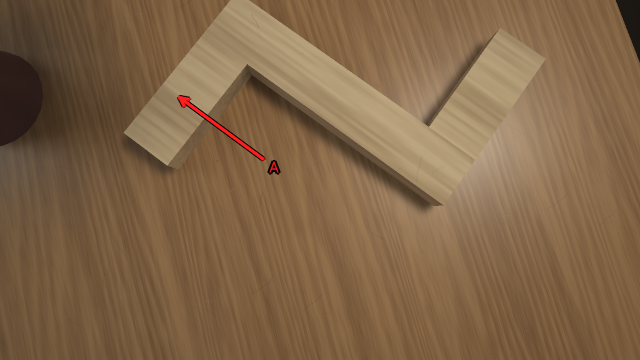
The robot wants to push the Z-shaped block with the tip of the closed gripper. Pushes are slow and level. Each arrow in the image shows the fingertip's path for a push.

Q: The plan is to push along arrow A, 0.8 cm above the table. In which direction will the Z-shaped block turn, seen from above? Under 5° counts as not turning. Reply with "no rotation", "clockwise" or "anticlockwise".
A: clockwise
